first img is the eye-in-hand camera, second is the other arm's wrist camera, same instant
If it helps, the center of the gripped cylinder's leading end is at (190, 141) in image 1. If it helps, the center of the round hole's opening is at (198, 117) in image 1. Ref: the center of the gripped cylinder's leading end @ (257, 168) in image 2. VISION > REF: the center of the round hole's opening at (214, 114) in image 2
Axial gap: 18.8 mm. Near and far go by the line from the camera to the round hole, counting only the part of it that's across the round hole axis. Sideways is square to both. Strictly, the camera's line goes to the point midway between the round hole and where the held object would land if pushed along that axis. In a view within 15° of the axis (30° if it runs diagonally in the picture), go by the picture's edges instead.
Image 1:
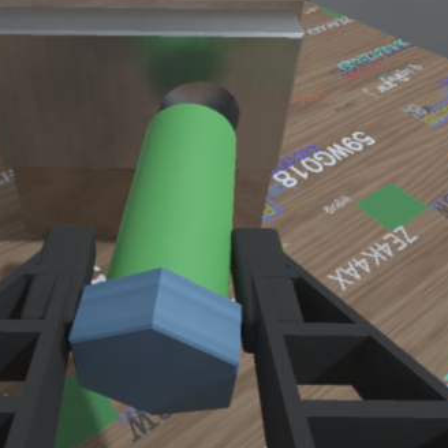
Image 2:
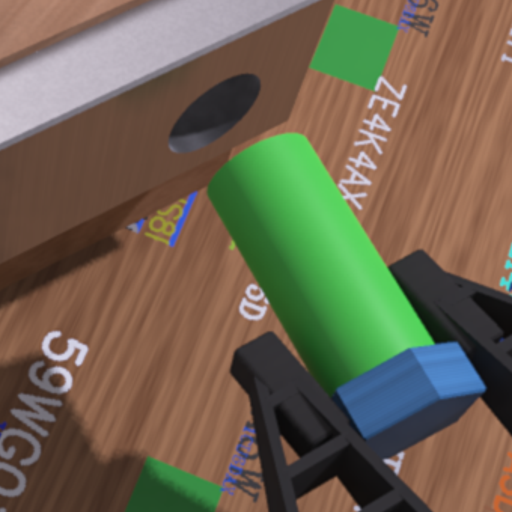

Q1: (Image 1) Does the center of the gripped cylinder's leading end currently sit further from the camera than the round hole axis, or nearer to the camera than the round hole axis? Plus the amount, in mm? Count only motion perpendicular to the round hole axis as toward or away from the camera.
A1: 5.2 mm nearer

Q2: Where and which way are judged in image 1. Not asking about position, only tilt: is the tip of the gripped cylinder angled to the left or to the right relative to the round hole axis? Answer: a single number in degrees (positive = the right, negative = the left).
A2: 8

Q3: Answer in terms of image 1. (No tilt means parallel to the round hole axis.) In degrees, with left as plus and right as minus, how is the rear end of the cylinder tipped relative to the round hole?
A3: +8°

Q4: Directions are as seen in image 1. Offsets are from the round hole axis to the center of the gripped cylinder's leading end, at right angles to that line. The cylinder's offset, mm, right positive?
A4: -2.7 mm

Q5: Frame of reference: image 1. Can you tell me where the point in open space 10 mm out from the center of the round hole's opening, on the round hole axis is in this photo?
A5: (200, 137)

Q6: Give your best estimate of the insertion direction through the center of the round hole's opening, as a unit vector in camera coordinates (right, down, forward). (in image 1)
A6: [0.01, -0.63, 0.77]

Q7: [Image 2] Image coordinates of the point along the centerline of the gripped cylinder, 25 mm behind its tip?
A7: (314, 264)

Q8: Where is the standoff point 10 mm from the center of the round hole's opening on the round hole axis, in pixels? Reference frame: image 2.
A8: (241, 146)

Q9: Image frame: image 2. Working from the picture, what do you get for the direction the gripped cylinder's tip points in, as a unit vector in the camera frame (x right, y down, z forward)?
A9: [-0.39, -0.82, 0.41]

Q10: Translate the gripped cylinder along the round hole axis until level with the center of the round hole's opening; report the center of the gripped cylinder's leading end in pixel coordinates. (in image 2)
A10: (206, 106)

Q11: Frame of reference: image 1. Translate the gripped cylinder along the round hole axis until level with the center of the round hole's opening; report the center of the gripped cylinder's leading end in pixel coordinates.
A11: (188, 103)

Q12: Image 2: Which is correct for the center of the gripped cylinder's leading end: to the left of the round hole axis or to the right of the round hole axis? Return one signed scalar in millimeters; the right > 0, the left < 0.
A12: -0.3
